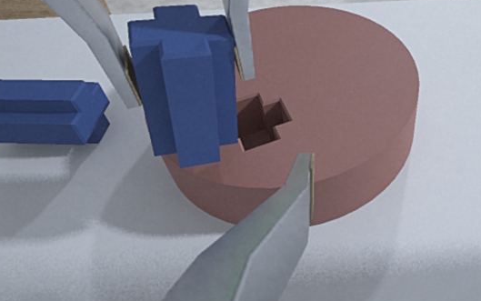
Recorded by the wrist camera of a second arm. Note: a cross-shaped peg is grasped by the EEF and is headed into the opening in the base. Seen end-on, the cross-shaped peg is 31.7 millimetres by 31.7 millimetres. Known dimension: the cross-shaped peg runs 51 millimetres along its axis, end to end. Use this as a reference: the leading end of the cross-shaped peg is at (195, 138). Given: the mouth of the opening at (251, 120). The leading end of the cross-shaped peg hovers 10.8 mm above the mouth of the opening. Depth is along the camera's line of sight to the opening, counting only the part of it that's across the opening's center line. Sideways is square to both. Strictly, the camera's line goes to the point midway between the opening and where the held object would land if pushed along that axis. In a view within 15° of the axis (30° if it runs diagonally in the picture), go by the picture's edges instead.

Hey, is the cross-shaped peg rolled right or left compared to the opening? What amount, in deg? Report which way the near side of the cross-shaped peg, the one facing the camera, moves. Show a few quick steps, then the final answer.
Across its leading end, its midline runs from (156, 144) to (231, 133)
Matched to the opening, that would run from (156, 146) to (231, 131)
So it's rolled about 3° left
Answer: 3° left

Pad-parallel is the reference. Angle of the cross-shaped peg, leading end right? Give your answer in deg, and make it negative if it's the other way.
-9

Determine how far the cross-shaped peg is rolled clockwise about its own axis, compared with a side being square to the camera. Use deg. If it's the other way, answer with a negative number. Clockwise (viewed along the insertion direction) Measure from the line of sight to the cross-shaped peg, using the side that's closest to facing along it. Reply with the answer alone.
-3

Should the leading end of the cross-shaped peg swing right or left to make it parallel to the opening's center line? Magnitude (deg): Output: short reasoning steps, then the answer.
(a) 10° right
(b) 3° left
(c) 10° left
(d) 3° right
Leading end at (195, 138)
50 mm back along its center line: (180, 29)
If it were straight, that would be at (151, 34)
The difference has a component of 28.8 px right
At about 3.21 px/mm, that's 28.8 / 3.21 = 9.0 mm
Its tail end leans asin(9.0 / 50) = 10° that way, so its leading end points left
Answer: a

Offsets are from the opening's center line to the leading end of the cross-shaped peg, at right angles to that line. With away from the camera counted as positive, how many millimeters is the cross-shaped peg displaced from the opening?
-12.0 mm

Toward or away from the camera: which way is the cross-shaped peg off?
Toward the camera
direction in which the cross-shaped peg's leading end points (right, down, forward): [-0.12, 0.72, 0.69]
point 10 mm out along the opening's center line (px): (246, 103)
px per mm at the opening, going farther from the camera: 1.5
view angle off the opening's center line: 46°
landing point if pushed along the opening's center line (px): (202, 156)
